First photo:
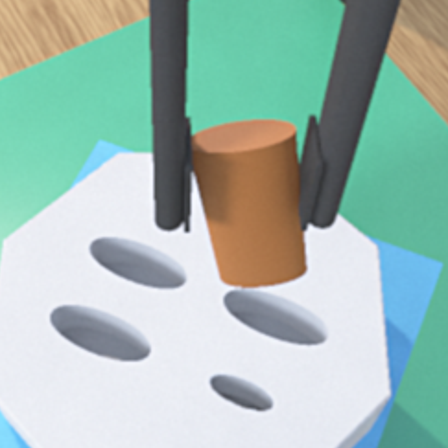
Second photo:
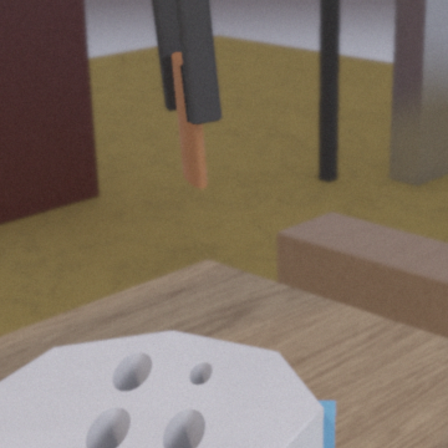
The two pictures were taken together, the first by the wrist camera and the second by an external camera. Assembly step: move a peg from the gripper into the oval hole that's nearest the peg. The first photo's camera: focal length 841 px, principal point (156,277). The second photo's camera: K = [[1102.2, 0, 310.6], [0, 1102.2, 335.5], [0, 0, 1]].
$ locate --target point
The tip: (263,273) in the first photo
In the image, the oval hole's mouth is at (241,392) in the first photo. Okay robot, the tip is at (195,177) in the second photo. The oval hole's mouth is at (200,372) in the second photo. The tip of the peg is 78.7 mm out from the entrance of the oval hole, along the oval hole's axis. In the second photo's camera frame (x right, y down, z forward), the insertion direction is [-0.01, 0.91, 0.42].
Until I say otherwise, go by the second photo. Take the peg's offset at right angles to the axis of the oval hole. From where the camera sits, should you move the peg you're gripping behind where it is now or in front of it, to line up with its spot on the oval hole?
In front
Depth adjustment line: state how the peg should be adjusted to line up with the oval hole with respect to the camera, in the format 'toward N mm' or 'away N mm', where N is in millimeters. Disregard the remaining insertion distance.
toward 1.2 mm
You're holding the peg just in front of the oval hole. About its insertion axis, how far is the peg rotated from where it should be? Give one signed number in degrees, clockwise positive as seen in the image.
-26°
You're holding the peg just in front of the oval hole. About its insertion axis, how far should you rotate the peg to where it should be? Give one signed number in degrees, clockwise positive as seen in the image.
+26°
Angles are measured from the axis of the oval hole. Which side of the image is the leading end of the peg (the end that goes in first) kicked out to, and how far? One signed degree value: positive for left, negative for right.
-3°
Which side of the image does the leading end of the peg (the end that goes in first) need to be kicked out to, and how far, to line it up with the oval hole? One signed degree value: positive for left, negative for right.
3°
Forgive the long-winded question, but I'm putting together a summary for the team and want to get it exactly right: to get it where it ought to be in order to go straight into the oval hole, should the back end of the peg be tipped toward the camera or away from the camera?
Away
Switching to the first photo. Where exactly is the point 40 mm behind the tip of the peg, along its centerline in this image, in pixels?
(243,151)
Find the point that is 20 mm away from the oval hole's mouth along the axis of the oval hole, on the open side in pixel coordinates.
(245,368)
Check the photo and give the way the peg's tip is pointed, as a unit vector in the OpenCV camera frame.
[0.19, 0.53, 0.83]
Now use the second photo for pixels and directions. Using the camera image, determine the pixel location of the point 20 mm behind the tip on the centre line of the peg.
(190,126)
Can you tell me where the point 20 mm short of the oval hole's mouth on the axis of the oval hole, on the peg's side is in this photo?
(199,326)
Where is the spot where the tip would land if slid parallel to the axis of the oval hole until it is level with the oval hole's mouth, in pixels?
(202,371)
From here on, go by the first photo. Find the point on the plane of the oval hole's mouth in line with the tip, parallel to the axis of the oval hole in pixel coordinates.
(245,395)
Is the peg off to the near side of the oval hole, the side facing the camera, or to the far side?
near
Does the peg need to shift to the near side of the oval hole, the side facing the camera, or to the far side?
far
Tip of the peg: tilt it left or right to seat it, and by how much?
Left by 9°
